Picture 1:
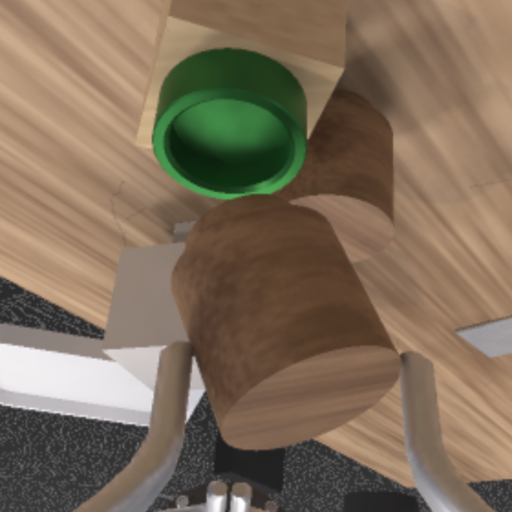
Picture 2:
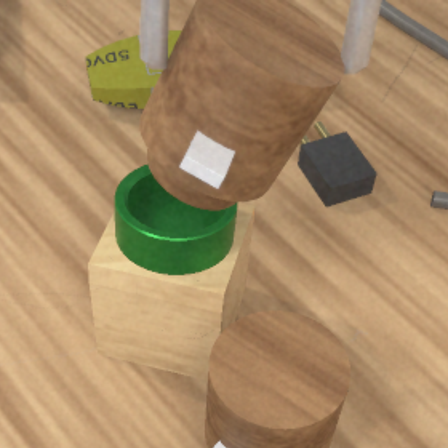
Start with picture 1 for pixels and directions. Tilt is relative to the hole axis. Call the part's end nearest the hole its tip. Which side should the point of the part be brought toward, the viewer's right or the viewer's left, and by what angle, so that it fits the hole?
The viewer's right, 22°
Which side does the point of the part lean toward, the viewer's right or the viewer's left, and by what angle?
The viewer's left, 22°
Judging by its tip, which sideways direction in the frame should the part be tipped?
Right
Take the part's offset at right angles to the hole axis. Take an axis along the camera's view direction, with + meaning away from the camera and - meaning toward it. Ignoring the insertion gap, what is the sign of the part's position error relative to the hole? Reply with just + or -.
+
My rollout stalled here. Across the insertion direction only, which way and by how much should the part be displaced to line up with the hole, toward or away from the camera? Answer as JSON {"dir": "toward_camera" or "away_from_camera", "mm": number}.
{"dir": "toward_camera", "mm": 9}
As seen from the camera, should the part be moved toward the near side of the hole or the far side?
near
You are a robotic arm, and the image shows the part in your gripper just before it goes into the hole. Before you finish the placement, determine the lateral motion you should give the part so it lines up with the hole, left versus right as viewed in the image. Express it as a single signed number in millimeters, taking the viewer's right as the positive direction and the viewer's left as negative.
-4 mm
